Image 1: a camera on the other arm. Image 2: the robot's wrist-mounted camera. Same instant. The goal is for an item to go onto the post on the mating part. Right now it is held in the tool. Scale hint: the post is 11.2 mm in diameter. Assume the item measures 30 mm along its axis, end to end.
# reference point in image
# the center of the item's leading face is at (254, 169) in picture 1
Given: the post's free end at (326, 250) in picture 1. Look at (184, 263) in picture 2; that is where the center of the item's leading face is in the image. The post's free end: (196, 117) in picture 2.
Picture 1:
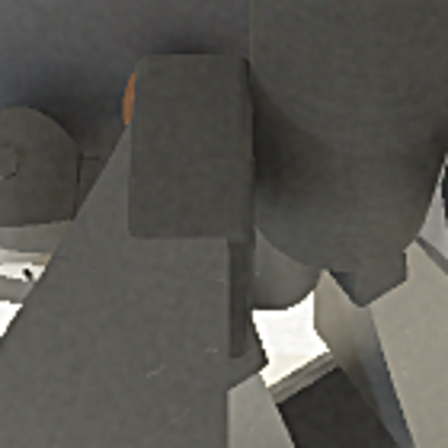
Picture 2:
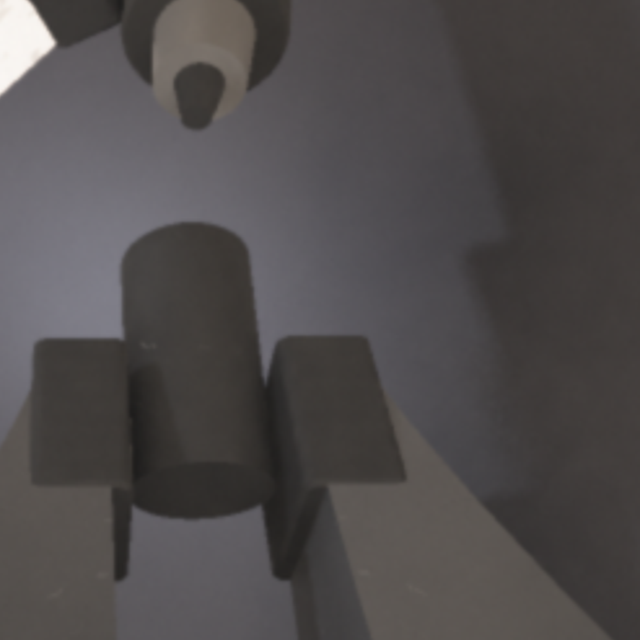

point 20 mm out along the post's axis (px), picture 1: (313, 324)
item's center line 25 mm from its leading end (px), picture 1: (268, 251)
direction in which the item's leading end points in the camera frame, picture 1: [-0.11, -0.46, -0.88]
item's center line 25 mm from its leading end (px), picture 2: (198, 452)
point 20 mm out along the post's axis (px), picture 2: (182, 270)
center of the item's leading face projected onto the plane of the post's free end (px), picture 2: (188, 225)
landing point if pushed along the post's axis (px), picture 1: (255, 143)
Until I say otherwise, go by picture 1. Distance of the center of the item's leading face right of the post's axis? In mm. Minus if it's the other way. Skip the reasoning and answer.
-9.4
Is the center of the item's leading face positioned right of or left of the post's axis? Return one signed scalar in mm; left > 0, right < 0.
+9.4
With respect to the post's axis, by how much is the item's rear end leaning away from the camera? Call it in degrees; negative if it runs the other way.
+4.7
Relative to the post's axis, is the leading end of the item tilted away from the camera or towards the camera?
towards
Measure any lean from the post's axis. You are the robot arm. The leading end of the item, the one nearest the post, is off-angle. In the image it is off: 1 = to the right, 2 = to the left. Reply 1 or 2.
2
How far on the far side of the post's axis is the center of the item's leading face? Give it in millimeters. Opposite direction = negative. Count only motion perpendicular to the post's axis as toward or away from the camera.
+13.5
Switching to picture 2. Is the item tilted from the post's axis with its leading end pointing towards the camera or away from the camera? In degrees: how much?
towards, 0.4°
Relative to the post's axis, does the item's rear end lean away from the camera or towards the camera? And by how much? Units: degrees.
away, 0.4°
